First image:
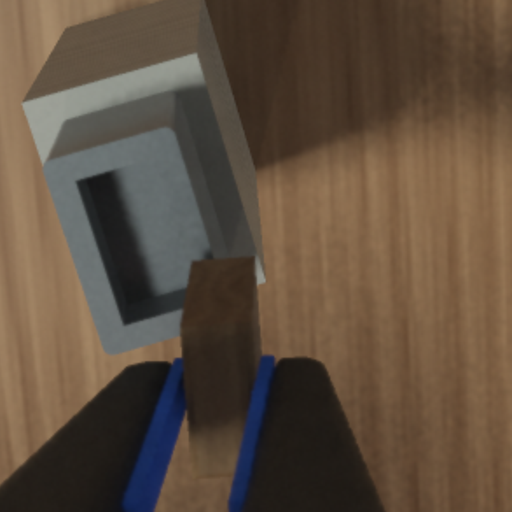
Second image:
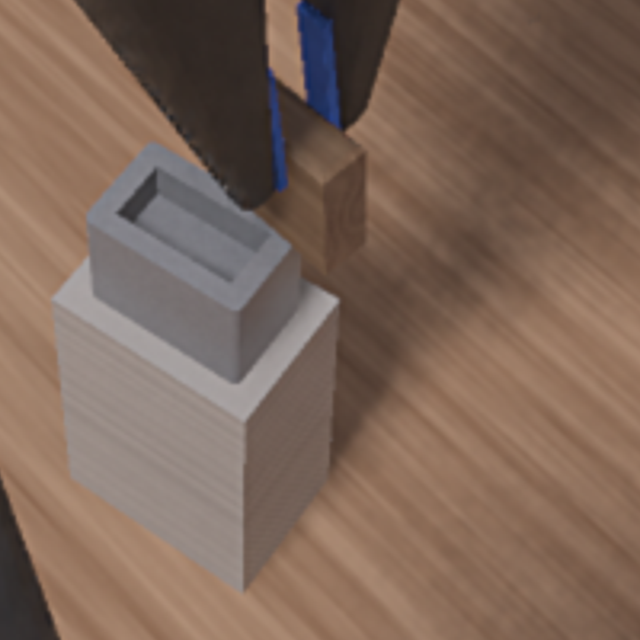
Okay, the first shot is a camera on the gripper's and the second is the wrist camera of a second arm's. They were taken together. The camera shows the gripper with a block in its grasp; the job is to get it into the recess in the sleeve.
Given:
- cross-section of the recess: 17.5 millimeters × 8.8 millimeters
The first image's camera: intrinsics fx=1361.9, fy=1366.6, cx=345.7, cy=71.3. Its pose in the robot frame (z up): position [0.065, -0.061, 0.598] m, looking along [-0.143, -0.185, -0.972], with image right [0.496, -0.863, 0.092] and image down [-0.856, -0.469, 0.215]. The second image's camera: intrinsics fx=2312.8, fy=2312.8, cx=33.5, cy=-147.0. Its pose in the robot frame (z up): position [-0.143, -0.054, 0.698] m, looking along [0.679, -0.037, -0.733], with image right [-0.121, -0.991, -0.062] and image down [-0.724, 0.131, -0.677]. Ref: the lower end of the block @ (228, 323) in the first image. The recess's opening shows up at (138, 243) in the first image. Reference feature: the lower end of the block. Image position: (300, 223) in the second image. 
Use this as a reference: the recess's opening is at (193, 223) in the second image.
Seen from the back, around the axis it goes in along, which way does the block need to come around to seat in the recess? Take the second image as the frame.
Counterclockwise

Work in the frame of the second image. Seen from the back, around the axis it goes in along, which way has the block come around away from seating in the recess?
Clockwise

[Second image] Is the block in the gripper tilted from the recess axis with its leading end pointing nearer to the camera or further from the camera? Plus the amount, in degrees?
0 degrees

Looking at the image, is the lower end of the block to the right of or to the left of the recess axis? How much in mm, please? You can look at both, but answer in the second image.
13.3 mm right

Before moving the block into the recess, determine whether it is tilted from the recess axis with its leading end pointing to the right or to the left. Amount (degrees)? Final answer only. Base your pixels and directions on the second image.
3 degrees right

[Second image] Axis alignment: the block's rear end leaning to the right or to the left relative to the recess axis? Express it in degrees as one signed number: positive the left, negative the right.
+3

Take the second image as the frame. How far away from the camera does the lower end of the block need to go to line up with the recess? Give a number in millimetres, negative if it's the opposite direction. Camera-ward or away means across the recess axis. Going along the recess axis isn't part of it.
+0.6
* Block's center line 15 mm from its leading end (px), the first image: (223, 379)
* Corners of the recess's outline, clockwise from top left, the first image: (75, 180), (153, 158), (199, 303), (123, 326)
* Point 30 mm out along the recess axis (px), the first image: (119, 358)
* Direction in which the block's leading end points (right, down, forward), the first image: [-0.05, -0.19, 0.98]
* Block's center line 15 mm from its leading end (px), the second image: (297, 152)
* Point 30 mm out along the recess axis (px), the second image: (189, 77)
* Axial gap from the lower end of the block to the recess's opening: 1.5 mm
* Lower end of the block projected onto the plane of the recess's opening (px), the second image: (300, 230)
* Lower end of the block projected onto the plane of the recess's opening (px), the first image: (228, 318)

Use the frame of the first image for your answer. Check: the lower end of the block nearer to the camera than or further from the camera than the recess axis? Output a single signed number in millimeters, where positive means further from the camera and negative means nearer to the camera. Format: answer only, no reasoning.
+8.2

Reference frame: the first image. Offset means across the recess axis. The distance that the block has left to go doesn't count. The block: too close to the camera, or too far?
Too far
